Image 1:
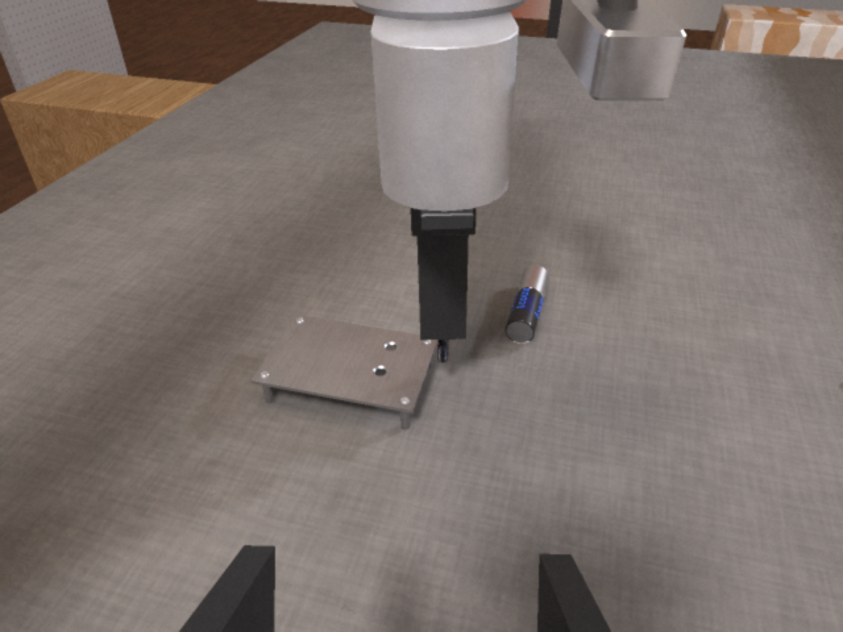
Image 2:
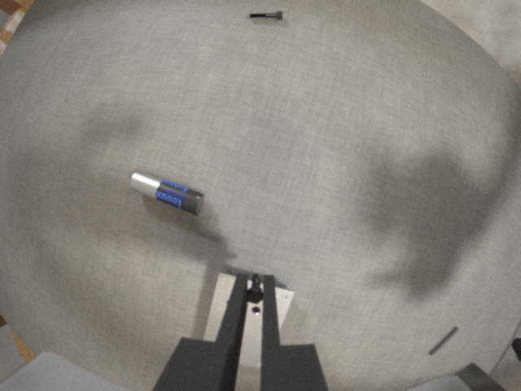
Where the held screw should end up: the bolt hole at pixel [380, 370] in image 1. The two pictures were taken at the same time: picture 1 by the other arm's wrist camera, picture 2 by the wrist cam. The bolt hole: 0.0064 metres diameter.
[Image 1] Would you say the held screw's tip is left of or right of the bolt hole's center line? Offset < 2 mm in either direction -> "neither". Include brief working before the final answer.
Tip at x=442, y=359, bolt hole at x=380, y=370
Gap along the axis ≈ 9.0 mm
Pushed straight in, it lands at x=442, y=371
Its miss has a component of 61.8 px right
Scale that way ≈ 1.81 px/mm
Offset = 61.8 / 1.81 = 34.1 mm
Answer: right
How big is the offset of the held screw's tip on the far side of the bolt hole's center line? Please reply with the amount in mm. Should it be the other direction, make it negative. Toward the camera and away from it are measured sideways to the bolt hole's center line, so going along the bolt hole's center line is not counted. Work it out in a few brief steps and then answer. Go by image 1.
Image 1: tip at x=442, y=359, bolt hole at x=380, y=370
Image 2: tip at x=256, y=276, bolt hole at x=256, y=310
Let g be the gap along the axis, d the offset away from image 1's camera, and s the offset to the right in image 1
s ≈ 34.2 mm
In image 1 it looks 4.4 mm out along the axis: 0.73 g + 0.68 d - 0.05 s = 4.4
In image 2 it looks -1.5 mm across the axis (right is positive): -1.0 d - 0.07 s = -1.5
Solving: g = 9.2 mm, d = -0.9 mm
Answer: -0.9
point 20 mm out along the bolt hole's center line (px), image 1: x=379, y=343
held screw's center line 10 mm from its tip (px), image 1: x=443, y=345
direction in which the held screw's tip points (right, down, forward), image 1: [0.00, 0.79, 0.62]
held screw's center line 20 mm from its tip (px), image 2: x=255, y=288
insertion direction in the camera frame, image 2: [0.02, -0.01, 1.00]
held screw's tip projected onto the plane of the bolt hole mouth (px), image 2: x=257, y=272
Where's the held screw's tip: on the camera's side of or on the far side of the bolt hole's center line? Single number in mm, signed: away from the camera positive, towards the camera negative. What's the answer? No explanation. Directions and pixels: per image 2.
-34.1
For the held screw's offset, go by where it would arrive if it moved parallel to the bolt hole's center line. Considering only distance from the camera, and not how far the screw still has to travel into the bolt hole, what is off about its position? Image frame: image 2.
It is too close to the camera
